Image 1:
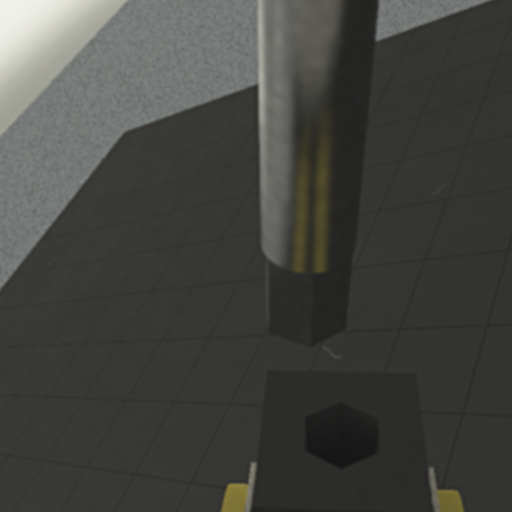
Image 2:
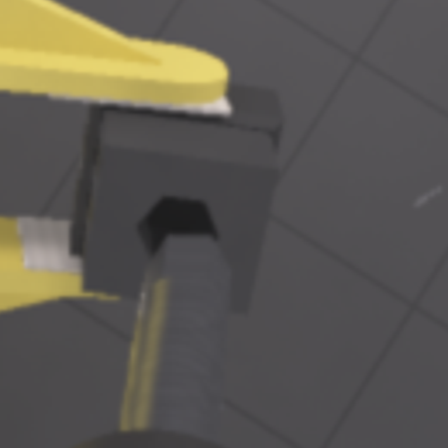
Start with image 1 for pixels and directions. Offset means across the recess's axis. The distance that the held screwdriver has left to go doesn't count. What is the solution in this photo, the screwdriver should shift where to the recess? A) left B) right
B

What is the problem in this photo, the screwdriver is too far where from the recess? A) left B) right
A

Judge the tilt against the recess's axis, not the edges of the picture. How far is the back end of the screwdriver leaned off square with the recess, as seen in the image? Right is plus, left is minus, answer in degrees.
3°

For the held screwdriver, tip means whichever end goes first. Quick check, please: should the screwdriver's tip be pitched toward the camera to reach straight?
Yes

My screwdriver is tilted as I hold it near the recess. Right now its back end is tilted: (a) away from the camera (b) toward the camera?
b

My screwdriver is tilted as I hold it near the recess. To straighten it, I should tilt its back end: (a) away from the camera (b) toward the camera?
a

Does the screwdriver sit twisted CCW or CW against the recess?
It sits twisted 9° CCW.

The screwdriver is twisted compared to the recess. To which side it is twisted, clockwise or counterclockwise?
Counterclockwise

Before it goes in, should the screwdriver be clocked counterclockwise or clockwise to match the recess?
clockwise
